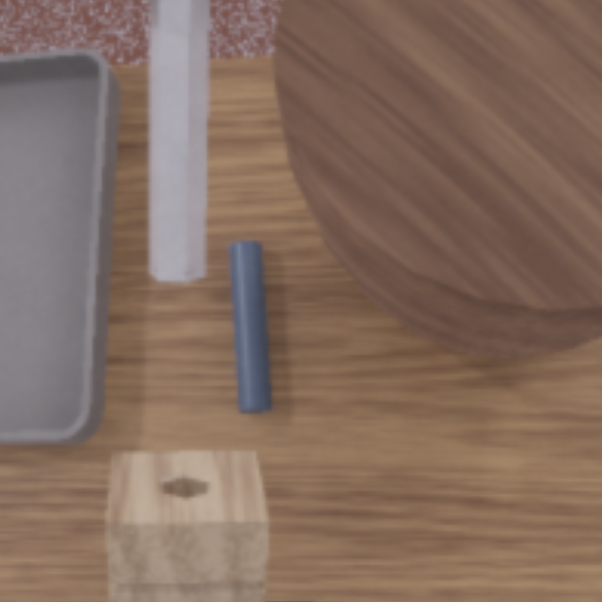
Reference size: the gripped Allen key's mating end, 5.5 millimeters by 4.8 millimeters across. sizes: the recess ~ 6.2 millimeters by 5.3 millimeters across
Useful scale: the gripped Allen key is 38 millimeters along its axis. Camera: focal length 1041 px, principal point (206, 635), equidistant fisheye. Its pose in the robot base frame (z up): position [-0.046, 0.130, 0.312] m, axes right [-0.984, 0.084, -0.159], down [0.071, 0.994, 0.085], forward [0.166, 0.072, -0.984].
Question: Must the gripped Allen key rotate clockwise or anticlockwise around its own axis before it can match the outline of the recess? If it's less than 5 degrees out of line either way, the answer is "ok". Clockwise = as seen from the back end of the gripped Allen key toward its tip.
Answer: clockwise

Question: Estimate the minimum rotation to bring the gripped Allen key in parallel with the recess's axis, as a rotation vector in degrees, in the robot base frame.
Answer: [0, 0, 0]

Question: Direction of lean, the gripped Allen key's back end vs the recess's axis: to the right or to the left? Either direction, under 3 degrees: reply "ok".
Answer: ok

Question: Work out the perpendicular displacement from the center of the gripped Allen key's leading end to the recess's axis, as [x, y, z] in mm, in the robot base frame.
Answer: [0.0, -3.6, -6.4]

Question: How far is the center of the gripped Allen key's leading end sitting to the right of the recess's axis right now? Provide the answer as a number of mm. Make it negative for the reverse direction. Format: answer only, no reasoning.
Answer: -0.9

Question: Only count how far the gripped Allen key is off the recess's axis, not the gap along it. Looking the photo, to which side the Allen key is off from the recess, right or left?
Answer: Left

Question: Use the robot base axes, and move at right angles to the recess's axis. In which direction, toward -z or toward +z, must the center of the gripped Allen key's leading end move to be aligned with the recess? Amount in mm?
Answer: 6.4 mm -z

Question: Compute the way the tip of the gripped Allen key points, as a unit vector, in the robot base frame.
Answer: [0.17, 0.86, -0.48]

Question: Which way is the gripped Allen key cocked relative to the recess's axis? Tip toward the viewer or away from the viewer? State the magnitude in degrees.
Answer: 0 degrees

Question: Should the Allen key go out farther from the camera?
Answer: Yes

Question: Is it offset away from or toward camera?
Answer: Toward

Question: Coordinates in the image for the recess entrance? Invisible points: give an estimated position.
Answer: (185, 484)

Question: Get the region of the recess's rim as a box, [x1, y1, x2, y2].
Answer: [162, 473, 209, 495]

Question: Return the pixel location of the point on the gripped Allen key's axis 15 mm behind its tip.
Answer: (178, 128)

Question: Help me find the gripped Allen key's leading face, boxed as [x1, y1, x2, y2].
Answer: [150, 271, 203, 284]

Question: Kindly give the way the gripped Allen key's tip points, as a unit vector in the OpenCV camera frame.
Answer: [-0.02, 0.83, 0.56]

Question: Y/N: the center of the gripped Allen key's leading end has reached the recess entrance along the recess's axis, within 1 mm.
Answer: no

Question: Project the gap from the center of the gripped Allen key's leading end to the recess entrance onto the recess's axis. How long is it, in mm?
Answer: 26.5 mm

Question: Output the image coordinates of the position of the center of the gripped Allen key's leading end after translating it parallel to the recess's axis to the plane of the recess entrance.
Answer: (177, 514)

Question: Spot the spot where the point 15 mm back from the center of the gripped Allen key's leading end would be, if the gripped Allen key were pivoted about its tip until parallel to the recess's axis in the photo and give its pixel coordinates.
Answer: (177, 128)
